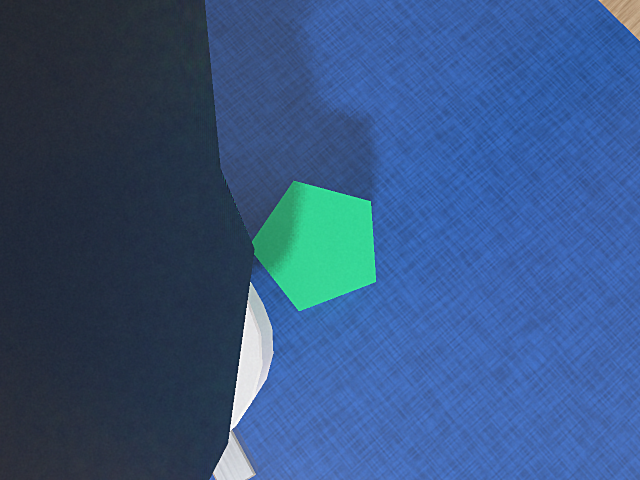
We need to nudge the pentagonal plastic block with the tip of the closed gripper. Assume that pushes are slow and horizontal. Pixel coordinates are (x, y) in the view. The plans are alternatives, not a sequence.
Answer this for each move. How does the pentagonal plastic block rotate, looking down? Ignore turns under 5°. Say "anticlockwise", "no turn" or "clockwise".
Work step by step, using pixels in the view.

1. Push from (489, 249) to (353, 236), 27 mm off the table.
Center of mass: (317, 251)
Looking along the push, its line passes 7 mm right of the center of mass.
Pushing on the right turns it counterclockwise.
Answer: anticlockwise

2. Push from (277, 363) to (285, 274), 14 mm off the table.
Center of mass: (317, 251)
Looking along the push, its line passes 12 mm left of the center of mass.
Pushing on the left turns it clockwise.
Answer: clockwise
